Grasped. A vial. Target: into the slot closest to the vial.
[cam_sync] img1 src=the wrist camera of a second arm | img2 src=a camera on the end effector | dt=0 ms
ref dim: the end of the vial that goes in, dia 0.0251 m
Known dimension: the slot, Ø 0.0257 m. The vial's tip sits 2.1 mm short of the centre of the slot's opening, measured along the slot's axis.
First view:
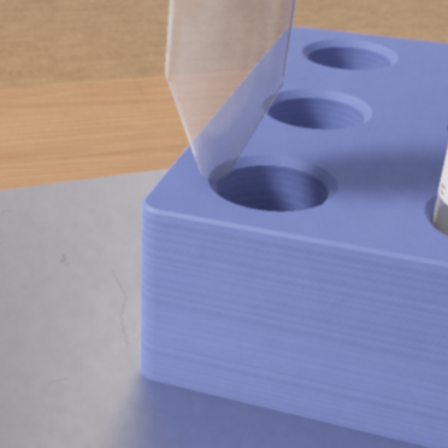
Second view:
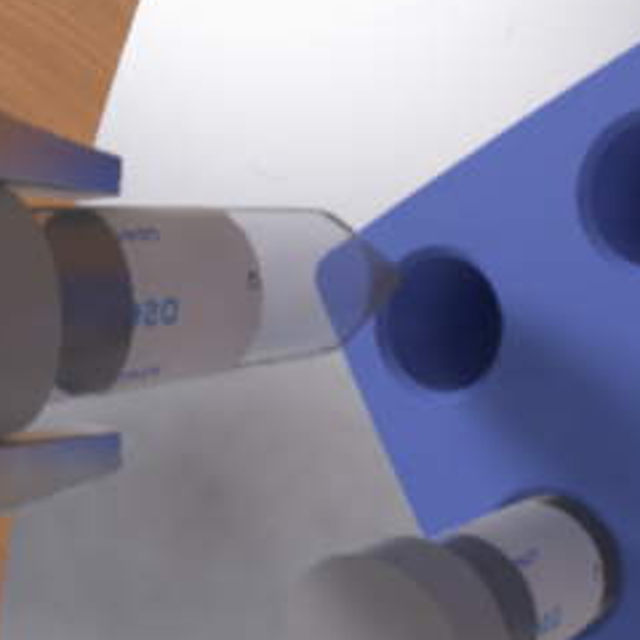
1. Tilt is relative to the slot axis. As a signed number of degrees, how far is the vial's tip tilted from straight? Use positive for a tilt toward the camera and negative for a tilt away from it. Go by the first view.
-2°
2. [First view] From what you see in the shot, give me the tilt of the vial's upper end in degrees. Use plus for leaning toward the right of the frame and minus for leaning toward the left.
2°
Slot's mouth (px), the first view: [272, 181]
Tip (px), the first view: [214, 172]
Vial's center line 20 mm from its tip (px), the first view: [223, 87]
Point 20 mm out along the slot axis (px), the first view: [281, 96]
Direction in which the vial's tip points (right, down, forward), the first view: [-0.04, 0.79, 0.61]
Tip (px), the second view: [386, 276]
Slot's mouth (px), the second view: [437, 324]
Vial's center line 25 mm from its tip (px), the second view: [301, 283]
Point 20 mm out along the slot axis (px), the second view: [373, 328]
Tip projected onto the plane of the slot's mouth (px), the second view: [393, 276]
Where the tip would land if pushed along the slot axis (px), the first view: [213, 181]
